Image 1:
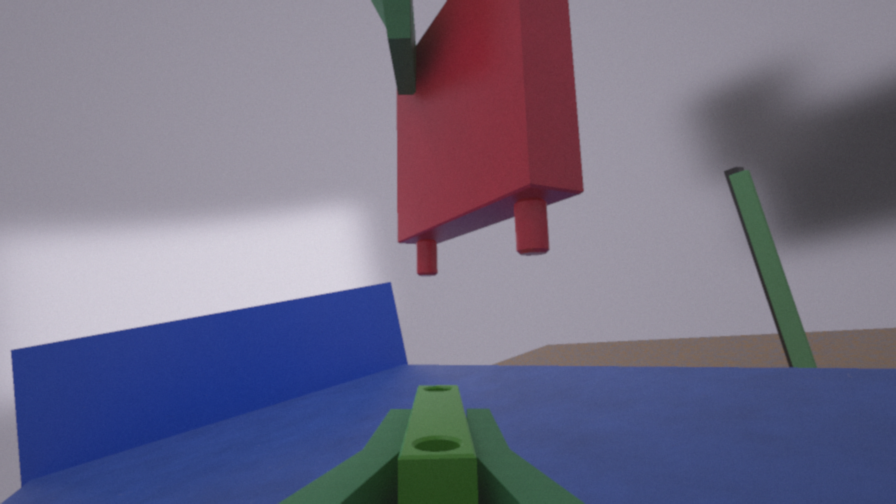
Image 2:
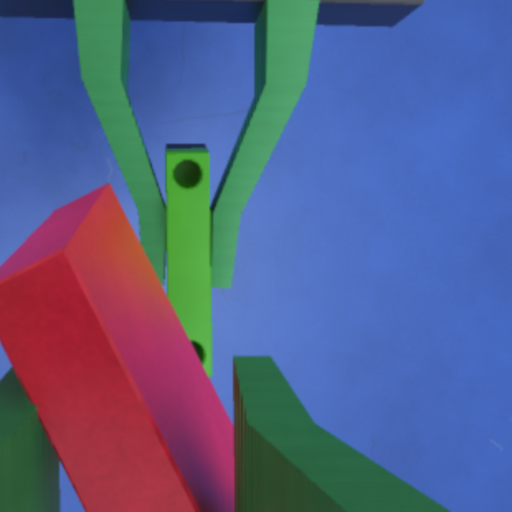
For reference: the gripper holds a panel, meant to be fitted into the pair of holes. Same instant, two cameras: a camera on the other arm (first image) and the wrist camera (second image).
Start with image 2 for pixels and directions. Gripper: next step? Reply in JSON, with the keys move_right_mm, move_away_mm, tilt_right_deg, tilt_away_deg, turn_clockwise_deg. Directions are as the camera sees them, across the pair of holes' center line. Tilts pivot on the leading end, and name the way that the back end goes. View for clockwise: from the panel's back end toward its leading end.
{"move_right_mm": 7.1, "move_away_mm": -3.1, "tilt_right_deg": 0, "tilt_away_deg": 0, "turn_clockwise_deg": 26}
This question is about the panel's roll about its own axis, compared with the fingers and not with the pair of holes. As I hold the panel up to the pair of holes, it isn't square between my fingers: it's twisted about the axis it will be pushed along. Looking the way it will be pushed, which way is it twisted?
Counterclockwise
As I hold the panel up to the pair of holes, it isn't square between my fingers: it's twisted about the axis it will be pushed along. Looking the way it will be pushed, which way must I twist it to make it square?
Clockwise
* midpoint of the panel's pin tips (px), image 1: (469, 267)
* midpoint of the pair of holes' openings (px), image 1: (437, 408)
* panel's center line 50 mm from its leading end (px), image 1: (461, 50)
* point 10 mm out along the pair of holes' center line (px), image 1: (436, 355)
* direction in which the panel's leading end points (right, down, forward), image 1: [0.02, 0.99, -0.16]
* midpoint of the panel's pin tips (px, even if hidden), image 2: (154, 318)
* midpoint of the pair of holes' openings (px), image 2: (188, 264)
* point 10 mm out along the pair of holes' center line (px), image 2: (189, 276)
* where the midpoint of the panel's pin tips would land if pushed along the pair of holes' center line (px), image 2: (157, 277)
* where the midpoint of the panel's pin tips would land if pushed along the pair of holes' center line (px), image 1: (473, 404)
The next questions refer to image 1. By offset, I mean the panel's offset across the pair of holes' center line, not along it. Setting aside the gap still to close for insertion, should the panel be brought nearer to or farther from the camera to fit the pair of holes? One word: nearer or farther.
nearer
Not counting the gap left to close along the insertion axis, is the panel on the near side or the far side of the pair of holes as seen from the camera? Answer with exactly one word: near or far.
far
